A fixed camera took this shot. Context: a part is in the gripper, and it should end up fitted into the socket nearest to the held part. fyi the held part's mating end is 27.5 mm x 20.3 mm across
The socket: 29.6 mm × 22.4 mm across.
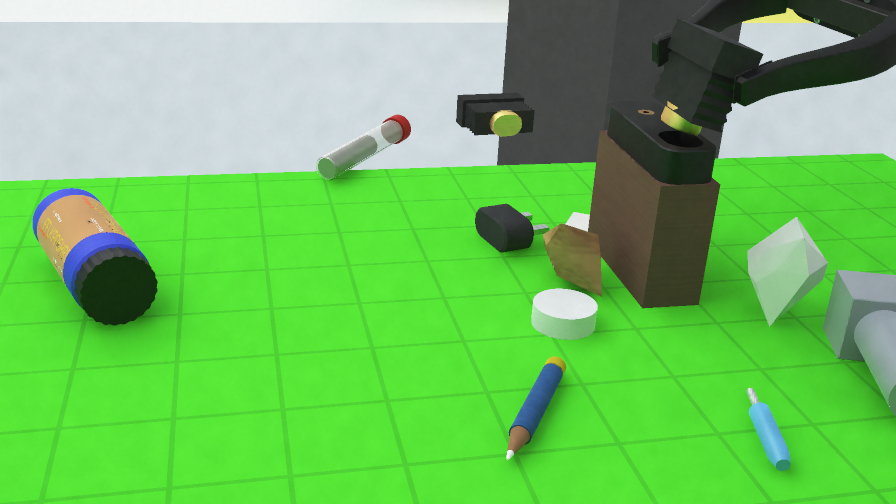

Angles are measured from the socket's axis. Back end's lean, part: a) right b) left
a
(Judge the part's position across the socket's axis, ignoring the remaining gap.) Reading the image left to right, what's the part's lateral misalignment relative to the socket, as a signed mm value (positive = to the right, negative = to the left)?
-2.0 mm
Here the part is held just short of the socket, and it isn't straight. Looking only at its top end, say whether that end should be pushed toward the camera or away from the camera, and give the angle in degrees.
Toward the camera, 8°
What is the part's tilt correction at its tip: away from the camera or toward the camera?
The tip needs 8° away from the camera.
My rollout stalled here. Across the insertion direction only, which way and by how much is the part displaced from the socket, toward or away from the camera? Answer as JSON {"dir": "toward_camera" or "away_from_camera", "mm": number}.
{"dir": "away_from_camera", "mm": 10.2}
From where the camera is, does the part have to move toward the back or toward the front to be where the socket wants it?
front
